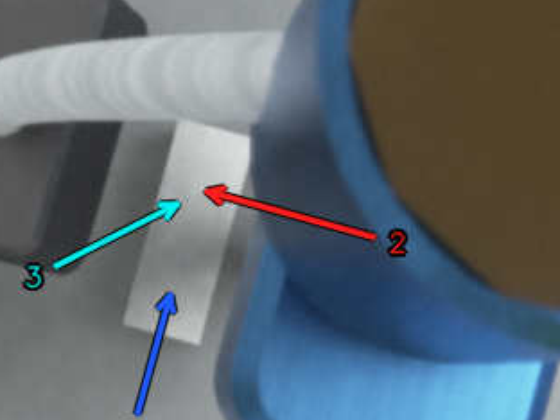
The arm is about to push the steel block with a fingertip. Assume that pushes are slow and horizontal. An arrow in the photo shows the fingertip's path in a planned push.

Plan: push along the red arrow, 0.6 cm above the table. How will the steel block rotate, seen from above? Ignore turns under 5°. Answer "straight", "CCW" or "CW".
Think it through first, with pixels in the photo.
The push goes from (373, 236) to (208, 191).
In the photo, it goes mostly left.
The center of mass is at (187, 234).
The push's line passes above the center of mass.
Pushing left, above the center of mass, turns it counterclockwise.
Answer: CCW
